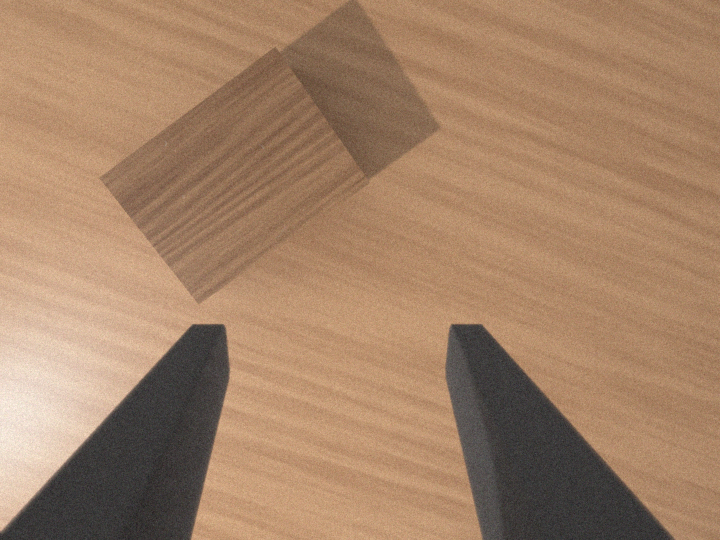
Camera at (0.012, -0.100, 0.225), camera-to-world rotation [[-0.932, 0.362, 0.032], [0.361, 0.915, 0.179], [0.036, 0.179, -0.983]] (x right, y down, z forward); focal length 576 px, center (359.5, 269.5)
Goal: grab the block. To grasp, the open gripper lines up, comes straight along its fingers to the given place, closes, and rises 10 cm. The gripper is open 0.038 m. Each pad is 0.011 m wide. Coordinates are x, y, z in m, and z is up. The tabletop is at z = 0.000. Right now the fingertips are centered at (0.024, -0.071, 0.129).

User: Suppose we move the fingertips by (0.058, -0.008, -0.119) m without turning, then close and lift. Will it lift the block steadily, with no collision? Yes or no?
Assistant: No
